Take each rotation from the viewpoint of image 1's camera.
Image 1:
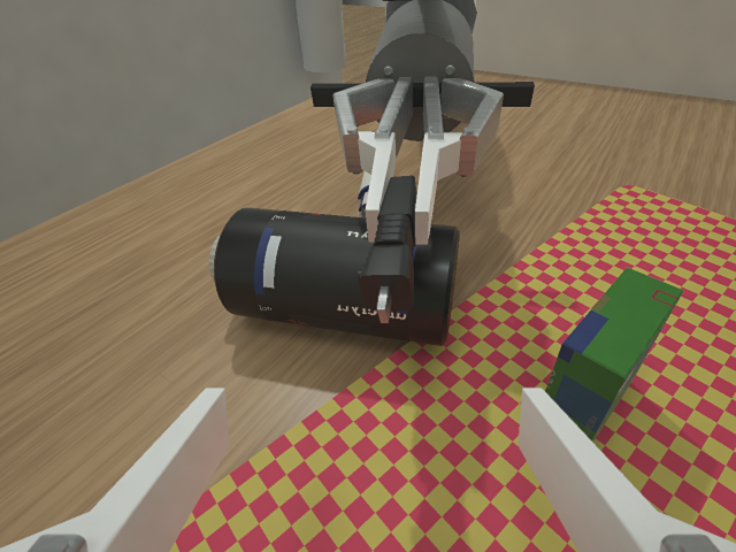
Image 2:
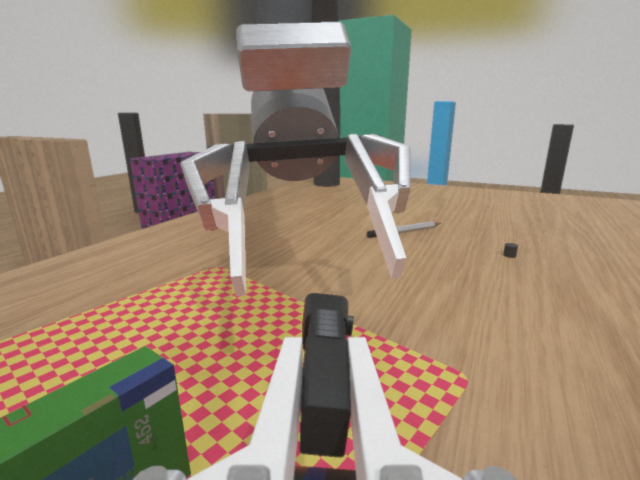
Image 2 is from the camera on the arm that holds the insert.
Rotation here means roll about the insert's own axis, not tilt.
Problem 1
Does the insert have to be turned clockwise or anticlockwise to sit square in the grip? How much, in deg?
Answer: 7 degrees clockwise
